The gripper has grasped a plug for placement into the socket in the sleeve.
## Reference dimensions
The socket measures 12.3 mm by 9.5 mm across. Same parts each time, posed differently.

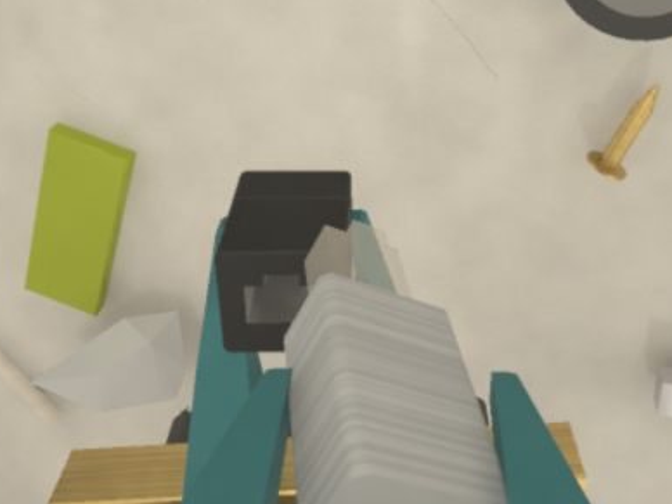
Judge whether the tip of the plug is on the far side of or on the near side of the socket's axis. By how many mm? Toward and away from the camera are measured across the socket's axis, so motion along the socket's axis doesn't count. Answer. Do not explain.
near side, 19 mm

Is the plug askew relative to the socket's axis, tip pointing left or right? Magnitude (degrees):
left, 9.0°

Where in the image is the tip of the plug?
(351, 254)

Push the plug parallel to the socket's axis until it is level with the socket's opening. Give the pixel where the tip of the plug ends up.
(353, 212)

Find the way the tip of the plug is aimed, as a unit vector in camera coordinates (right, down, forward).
[-0.17, -0.42, 0.89]

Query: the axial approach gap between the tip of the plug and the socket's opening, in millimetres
11 mm

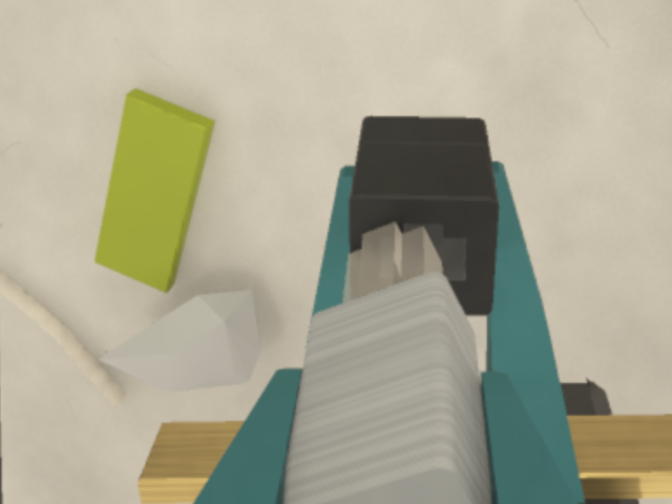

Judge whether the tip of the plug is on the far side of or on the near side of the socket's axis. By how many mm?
0 mm

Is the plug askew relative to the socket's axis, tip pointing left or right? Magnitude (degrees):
left, 0.8°

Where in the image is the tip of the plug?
(395, 257)

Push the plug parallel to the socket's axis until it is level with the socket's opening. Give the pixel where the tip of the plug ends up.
(395, 256)

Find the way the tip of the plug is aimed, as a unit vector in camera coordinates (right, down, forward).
[0.02, -0.40, 0.92]

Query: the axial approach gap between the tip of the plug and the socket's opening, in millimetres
0 mm

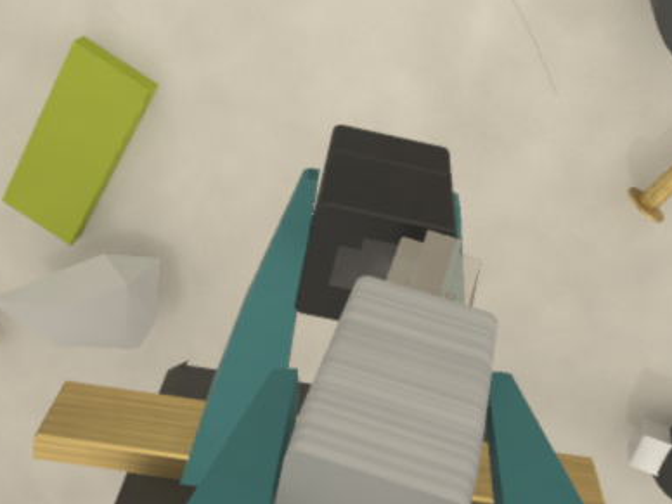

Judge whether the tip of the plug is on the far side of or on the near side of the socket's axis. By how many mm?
near side, 4 mm

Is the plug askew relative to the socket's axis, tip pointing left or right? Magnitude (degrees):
right, 10.2°

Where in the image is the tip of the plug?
(436, 266)

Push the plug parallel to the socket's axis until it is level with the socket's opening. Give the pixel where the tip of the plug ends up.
(435, 251)

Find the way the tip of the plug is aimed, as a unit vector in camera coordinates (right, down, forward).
[0.20, -0.34, 0.92]

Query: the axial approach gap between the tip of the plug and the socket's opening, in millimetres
4 mm

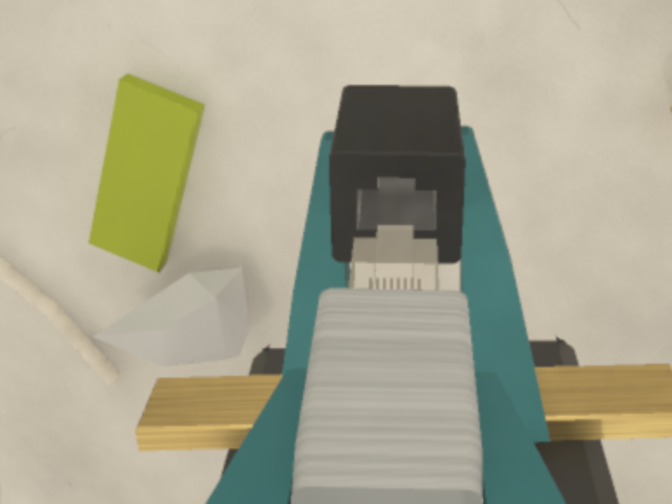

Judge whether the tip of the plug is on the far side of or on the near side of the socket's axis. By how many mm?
0 mm

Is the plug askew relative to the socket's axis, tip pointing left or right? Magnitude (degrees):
0.0°

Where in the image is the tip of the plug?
(395, 257)

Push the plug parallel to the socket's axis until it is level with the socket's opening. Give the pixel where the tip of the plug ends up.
(396, 210)

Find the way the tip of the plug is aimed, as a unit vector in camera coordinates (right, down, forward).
[0.02, -0.40, 0.92]

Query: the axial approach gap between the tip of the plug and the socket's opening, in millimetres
13 mm
